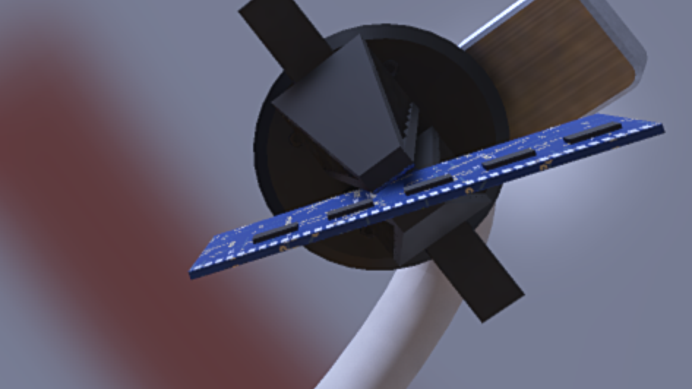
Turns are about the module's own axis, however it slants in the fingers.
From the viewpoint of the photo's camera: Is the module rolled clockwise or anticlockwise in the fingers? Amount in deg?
Clockwise, 19 deg
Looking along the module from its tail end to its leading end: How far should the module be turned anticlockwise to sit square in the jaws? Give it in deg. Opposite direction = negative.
-19
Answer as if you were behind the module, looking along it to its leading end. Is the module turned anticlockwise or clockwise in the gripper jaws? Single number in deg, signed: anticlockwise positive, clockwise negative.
19
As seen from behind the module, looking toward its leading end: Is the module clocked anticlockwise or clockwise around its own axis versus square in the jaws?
Anticlockwise
